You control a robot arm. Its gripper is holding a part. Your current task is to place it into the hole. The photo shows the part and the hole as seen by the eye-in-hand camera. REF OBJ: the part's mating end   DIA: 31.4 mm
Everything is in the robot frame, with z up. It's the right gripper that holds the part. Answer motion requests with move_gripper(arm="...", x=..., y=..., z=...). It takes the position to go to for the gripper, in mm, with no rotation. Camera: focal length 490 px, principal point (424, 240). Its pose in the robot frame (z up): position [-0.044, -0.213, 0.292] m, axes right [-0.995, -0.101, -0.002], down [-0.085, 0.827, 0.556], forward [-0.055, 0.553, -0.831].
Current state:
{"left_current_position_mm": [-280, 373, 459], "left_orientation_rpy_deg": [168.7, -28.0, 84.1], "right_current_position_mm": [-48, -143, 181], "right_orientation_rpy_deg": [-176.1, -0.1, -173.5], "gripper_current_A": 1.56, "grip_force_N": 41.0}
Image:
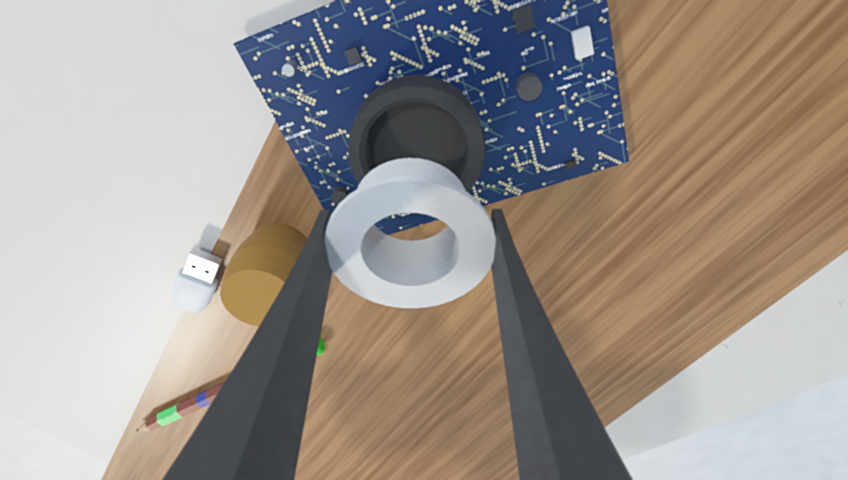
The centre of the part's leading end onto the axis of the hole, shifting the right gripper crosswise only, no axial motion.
move_gripper(arm="right", x=-49, y=-146, z=181)
